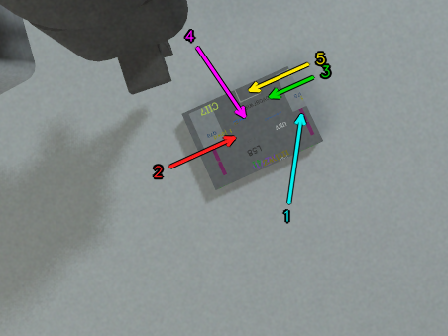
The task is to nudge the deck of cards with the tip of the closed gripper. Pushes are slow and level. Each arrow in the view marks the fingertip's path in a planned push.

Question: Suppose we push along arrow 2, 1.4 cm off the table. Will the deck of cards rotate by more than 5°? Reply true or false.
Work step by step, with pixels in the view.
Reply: The push goes from [170, 166] to [233, 137].
In the view, it goes mostly right.
The center of mass is at [252, 128].
The push's line passes through the center of mass.
Pushing right, through the center of mass, slides it with almost no turn.
Answer: false
